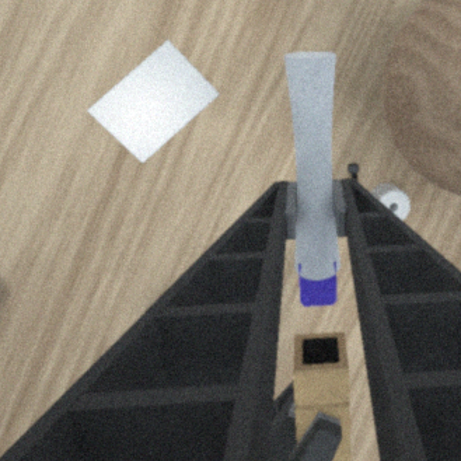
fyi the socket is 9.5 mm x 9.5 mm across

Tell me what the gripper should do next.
It's lined up and straight, so push it straight in.
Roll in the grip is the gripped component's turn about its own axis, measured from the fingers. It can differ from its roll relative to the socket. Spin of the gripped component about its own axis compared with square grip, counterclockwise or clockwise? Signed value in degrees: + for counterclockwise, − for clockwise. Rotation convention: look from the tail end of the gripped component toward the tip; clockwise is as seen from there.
0
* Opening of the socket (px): (320, 350)
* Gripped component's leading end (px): (318, 296)
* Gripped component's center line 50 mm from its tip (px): (311, 101)
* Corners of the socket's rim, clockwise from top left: (302, 338), (337, 336), (339, 362), (301, 365)
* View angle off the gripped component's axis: 55 degrees
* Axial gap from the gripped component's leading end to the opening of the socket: 1.60 cm
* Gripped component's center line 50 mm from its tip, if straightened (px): (311, 101)
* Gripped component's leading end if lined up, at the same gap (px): (318, 296)
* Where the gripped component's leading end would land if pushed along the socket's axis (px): (320, 350)
